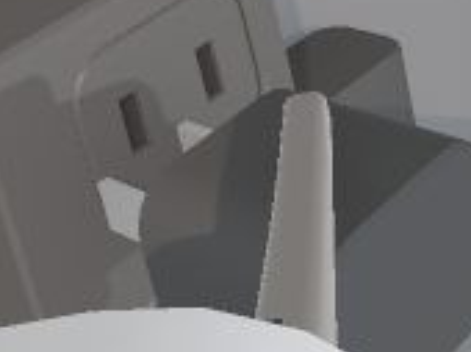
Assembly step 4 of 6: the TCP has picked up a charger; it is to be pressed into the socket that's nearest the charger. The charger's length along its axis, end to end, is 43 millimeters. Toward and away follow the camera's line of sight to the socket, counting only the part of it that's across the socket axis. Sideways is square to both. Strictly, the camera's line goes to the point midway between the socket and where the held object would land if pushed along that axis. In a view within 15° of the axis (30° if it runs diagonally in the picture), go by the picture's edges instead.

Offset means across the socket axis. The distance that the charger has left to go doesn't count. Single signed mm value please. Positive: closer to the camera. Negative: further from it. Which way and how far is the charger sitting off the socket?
1
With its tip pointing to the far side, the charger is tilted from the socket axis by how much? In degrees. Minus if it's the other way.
0
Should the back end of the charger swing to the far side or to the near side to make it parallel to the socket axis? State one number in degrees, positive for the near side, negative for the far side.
0
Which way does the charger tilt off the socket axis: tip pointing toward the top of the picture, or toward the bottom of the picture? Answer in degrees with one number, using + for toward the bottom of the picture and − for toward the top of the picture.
0
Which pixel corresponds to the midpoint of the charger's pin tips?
(147, 172)
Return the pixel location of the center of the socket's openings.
(173, 96)
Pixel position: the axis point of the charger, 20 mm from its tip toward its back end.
(261, 217)
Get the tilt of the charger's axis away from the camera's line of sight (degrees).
43
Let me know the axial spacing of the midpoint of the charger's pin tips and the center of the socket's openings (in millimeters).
1
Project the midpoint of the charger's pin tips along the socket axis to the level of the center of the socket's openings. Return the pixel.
(141, 170)
